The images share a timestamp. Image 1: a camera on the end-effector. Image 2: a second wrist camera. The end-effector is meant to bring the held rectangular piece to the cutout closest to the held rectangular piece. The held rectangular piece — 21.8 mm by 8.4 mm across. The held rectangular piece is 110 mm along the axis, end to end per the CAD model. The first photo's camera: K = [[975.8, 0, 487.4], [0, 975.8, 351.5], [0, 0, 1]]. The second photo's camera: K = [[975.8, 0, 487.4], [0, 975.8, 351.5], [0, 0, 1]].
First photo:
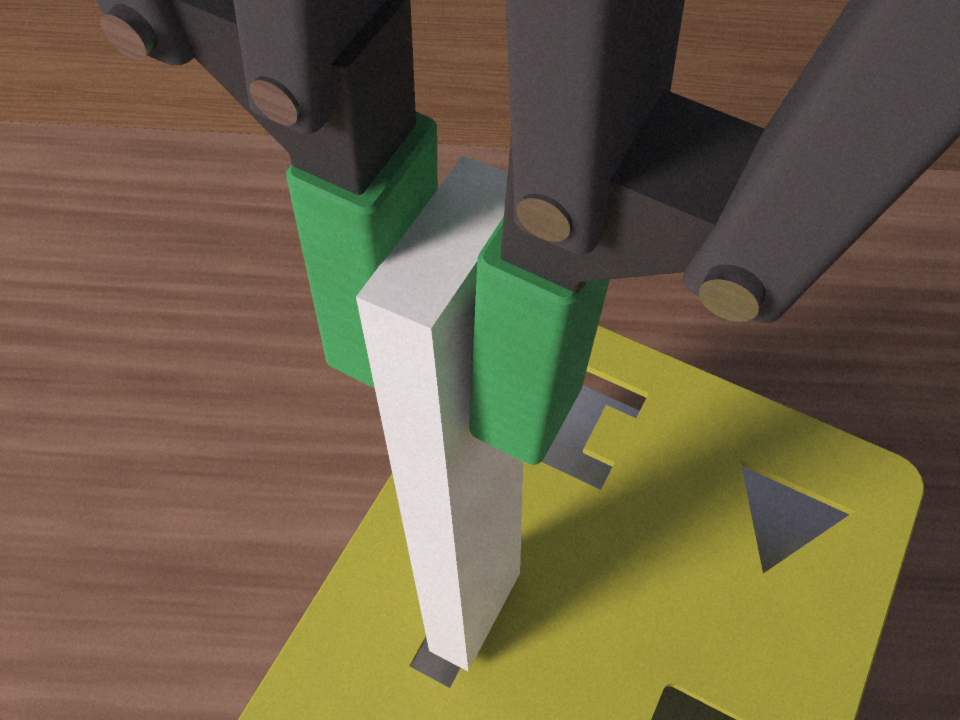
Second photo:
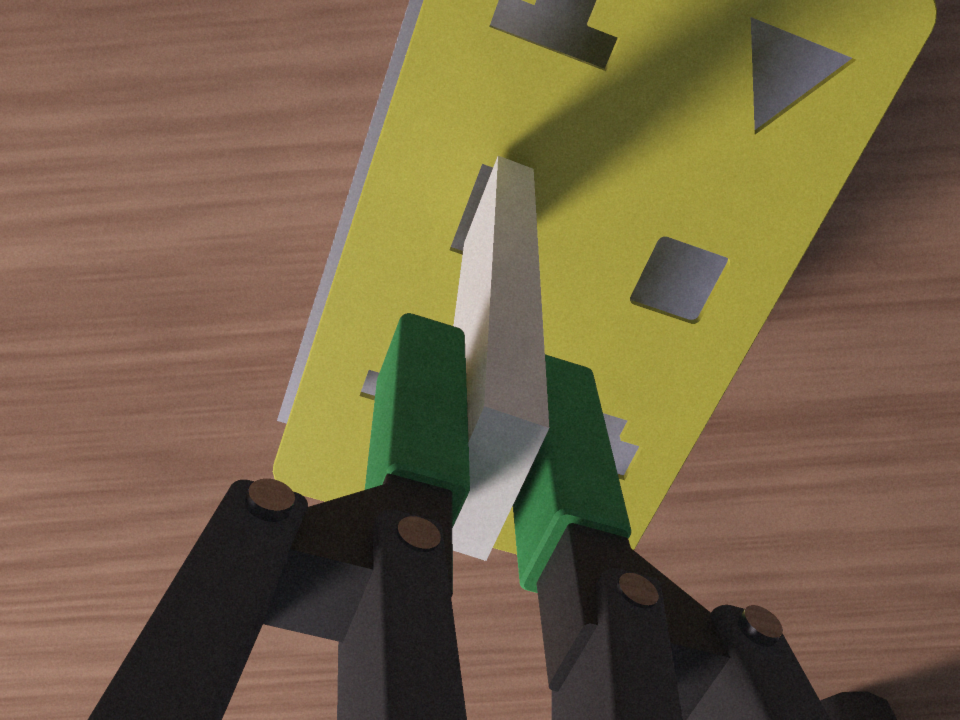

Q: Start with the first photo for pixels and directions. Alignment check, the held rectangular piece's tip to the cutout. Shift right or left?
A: Left
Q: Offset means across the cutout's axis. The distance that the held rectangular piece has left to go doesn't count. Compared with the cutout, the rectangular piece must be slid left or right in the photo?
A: Left
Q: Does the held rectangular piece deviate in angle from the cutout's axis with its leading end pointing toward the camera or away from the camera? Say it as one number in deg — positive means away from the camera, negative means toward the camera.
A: -3
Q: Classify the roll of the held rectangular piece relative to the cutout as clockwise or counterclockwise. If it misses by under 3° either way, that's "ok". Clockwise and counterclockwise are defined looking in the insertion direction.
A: ok
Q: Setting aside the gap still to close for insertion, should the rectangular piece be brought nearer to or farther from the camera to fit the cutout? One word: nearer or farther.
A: nearer
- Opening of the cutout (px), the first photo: (457, 625)
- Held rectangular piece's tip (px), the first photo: (475, 611)
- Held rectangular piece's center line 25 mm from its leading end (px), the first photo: (471, 561)
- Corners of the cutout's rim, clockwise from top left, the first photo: (464, 566), (503, 586), (449, 688), (408, 666)
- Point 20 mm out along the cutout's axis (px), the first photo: (456, 593)
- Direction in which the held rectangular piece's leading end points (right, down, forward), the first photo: [0.02, 0.57, 0.82]
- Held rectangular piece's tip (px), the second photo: (498, 206)
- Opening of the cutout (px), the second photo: (483, 214)
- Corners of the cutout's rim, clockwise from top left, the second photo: (482, 163), (519, 176), (485, 262), (449, 250)
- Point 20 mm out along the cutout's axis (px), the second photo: (484, 249)
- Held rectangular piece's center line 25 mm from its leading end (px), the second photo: (496, 245)
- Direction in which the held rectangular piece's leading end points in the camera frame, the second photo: [0.02, -0.45, 0.89]
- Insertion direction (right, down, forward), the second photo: [-0.02, -0.49, 0.87]
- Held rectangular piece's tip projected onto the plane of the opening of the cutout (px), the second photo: (498, 203)
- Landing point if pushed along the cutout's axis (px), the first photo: (475, 614)
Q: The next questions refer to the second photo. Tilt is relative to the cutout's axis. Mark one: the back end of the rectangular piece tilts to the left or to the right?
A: left
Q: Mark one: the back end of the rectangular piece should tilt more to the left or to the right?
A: right
